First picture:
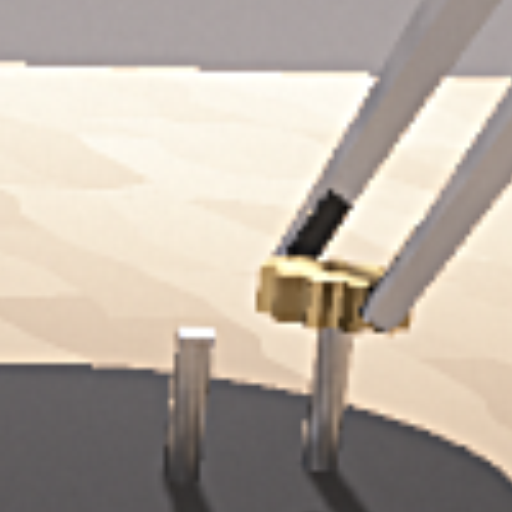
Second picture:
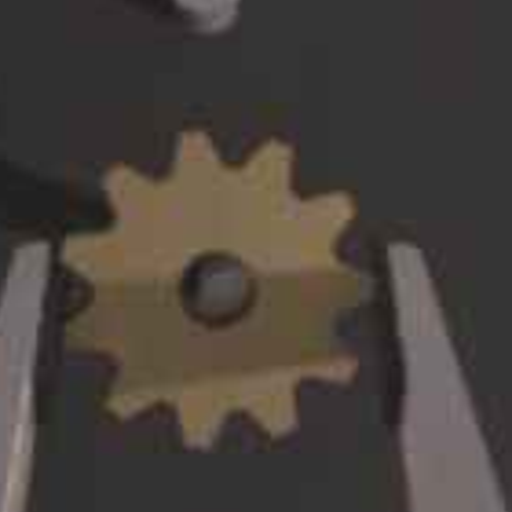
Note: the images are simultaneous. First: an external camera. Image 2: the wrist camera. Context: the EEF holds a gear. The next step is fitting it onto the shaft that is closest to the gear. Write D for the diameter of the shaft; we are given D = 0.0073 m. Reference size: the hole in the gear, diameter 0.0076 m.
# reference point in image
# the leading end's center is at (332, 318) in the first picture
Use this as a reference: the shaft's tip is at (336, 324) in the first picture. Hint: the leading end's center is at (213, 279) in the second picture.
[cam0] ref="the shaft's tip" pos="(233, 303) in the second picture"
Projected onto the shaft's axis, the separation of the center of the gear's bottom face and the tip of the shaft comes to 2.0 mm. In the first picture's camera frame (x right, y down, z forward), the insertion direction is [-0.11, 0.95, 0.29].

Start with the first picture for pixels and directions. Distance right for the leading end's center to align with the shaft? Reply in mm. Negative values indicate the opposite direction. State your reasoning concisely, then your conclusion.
Leading end at (332, 318), shaft at (336, 324)
Gap along the axis ≈ 2.0 mm
Pushed straight on, it lands at (331, 327)
Its miss has a component of 5.1 px left
Scale that way ≈ 5.06 px/mm
Offset = 5.1 / 5.06 = 1.0 mm
Answer: 1.0

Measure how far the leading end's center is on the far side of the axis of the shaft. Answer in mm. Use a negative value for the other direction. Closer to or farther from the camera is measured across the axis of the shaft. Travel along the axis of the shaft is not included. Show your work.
Leading end at (332, 318), shaft at (336, 324)
Gap along the axis ≈ 2.0 mm
Pushed straight on, it lands at (331, 327)
Its miss has a component of 3.6 px closer to the camera
Scale that way ≈ 1.12 px/mm
Offset = 3.6 / 1.12 = 3.2 mm
Answer: -3.2

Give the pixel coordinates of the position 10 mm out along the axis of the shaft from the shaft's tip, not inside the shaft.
(342, 275)

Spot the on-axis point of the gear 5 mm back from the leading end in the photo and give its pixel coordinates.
(335, 293)

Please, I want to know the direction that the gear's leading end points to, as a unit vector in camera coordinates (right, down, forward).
[-0.11, 0.96, 0.25]

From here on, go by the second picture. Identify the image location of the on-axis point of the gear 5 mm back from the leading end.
(215, 284)

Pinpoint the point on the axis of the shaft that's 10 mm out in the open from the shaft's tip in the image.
(234, 313)

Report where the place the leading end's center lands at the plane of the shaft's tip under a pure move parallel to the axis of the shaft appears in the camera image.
(213, 278)
